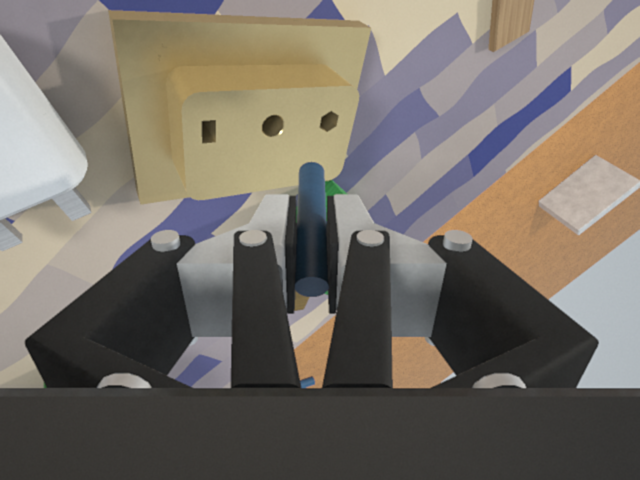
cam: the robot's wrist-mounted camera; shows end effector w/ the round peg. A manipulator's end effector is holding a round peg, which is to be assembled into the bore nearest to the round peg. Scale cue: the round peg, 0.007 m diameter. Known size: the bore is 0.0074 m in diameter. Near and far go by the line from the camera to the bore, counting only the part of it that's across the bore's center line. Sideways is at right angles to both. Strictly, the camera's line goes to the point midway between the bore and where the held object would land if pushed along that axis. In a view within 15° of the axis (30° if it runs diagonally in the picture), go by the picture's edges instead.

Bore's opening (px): [273, 126]
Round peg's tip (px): [311, 172]
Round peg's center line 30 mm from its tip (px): [311, 256]
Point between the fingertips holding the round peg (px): [311, 227]
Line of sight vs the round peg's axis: 38°
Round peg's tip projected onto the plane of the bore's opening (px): [273, 126]
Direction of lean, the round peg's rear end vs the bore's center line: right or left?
Left
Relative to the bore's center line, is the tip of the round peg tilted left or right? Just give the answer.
Right
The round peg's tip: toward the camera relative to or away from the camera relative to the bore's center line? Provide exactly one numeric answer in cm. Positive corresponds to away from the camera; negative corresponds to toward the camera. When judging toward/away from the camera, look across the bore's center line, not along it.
0.00
